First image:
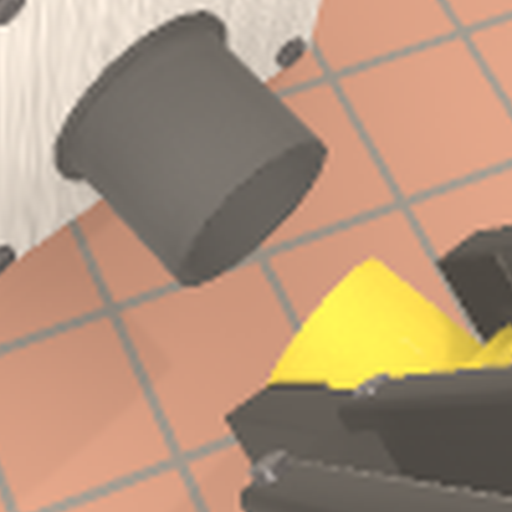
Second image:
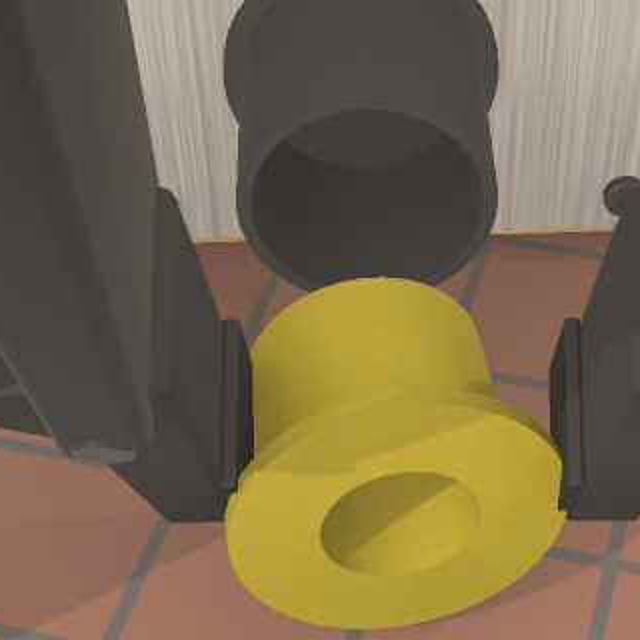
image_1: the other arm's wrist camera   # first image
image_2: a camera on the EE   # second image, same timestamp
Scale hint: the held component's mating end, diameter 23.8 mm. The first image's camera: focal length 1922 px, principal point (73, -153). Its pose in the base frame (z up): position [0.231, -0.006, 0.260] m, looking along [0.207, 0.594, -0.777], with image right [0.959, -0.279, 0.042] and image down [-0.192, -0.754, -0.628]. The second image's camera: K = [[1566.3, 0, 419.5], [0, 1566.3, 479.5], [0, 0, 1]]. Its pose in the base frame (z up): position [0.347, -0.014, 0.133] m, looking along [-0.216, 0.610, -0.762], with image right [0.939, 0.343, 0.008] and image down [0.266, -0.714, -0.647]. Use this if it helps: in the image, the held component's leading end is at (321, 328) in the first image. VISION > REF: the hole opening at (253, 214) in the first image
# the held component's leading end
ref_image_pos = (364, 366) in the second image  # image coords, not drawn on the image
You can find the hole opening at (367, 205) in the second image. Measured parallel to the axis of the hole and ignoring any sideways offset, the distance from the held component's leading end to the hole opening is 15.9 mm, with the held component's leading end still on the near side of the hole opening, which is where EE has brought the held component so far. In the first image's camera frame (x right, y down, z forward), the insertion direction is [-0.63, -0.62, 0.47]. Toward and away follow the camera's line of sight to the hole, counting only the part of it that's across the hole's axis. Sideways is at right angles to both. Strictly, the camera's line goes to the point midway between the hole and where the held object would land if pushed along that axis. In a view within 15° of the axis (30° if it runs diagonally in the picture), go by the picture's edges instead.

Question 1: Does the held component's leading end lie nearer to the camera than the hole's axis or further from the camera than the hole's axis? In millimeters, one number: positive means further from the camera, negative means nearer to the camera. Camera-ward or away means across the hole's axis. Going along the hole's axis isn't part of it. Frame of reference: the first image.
6
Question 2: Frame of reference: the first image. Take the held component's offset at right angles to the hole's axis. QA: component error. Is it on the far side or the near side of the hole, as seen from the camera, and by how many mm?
Far side, 6 mm
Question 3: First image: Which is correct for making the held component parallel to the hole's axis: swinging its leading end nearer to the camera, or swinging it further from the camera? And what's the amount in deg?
further, 3°
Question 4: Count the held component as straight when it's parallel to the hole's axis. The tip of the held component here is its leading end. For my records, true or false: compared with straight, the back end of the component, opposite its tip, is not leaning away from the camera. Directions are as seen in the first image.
False
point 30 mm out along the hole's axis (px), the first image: (411, 379)
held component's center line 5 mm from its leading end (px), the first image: (351, 353)
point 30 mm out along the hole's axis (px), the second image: (377, 418)
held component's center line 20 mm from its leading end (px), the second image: (398, 517)
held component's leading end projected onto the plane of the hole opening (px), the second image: (360, 260)
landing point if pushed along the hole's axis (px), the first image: (242, 244)
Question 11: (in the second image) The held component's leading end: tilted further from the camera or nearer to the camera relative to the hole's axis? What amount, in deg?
0°
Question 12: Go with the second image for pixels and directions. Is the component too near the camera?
No
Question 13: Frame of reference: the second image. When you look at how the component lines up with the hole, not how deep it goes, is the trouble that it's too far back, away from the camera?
Yes
